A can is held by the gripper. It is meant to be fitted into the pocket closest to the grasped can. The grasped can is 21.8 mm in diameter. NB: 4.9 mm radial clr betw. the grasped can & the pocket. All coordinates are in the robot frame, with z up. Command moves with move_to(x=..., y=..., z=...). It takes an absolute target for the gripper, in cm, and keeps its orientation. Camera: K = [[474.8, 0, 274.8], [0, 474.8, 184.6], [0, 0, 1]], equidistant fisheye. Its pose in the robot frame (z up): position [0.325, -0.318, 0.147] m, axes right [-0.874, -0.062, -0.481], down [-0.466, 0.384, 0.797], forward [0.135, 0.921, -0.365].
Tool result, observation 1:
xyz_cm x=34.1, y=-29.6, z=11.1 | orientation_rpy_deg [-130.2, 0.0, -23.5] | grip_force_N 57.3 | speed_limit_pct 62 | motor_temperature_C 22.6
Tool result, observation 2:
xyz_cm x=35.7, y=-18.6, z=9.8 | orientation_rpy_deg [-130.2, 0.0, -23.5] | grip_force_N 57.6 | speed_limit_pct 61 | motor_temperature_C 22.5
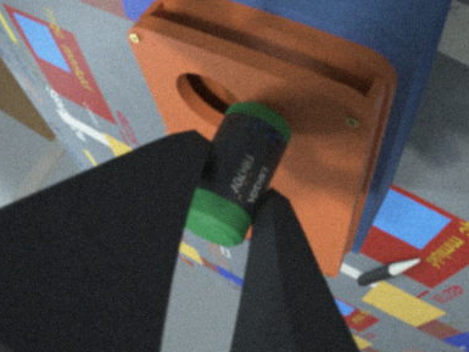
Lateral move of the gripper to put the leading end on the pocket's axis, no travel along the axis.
move_to(x=37.8, y=-17.4, z=9.8)
